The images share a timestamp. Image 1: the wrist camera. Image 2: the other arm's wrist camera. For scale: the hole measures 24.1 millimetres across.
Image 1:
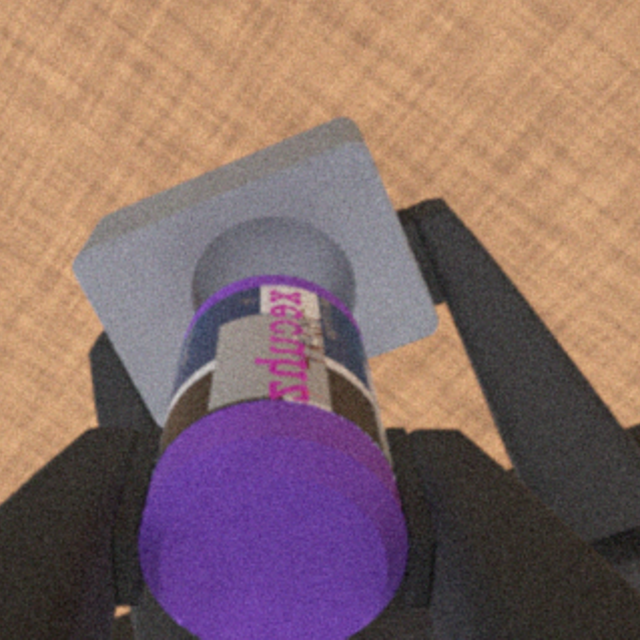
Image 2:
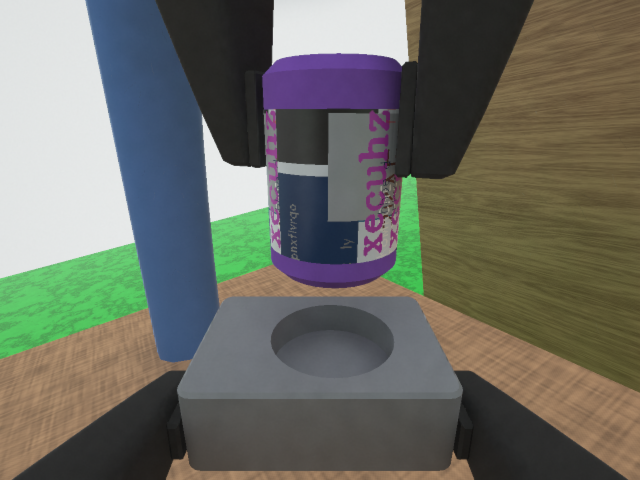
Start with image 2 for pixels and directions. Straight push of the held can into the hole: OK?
Yes. It's lined up and straight, so push it straight in.
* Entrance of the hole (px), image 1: (273, 293)
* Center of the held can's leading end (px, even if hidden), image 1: (273, 349)
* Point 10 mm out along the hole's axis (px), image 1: (273, 328)
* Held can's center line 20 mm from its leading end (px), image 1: (273, 457)
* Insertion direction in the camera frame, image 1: [0.00, -0.28, 0.96]
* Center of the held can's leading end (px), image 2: (333, 265)
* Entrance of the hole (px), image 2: (332, 335)
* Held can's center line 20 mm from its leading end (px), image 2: (334, 153)
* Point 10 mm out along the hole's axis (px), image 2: (332, 290)
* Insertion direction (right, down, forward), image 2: [0.00, 0.94, 0.33]
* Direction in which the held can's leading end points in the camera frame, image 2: [0.00, 0.94, 0.33]
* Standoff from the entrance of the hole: 15.1 mm
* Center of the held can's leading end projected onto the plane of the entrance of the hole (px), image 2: (332, 335)
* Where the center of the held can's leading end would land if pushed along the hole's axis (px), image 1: (273, 293)
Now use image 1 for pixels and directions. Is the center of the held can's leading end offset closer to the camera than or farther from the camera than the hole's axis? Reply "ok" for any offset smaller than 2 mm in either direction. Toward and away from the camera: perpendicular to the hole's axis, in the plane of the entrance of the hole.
ok
